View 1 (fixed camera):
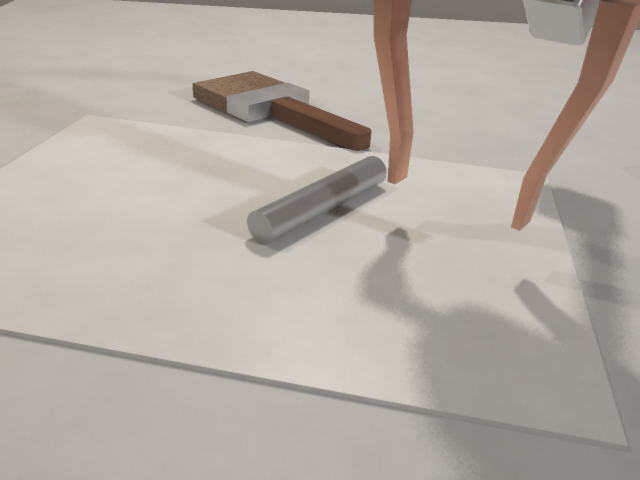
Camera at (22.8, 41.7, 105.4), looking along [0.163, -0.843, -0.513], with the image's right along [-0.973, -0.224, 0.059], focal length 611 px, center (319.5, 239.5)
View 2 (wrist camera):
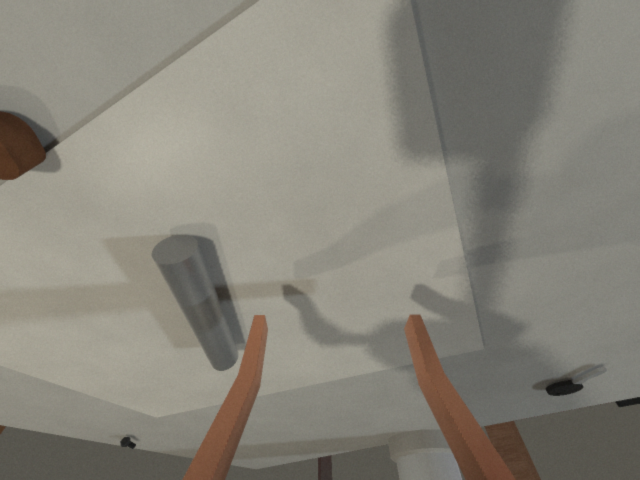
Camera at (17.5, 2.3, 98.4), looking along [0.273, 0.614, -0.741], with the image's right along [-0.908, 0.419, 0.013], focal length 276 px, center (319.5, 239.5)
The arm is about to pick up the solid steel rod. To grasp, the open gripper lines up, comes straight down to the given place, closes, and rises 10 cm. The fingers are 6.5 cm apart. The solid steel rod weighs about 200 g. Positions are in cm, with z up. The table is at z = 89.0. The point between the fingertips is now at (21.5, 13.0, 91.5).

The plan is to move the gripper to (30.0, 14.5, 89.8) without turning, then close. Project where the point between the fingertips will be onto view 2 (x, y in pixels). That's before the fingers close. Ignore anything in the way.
(218, 342)

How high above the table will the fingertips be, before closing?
0.8 cm

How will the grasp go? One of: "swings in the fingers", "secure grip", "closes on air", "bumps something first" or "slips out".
secure grip

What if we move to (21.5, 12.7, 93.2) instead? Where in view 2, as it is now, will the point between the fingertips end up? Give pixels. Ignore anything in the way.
(336, 355)

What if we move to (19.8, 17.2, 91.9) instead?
(397, 360)
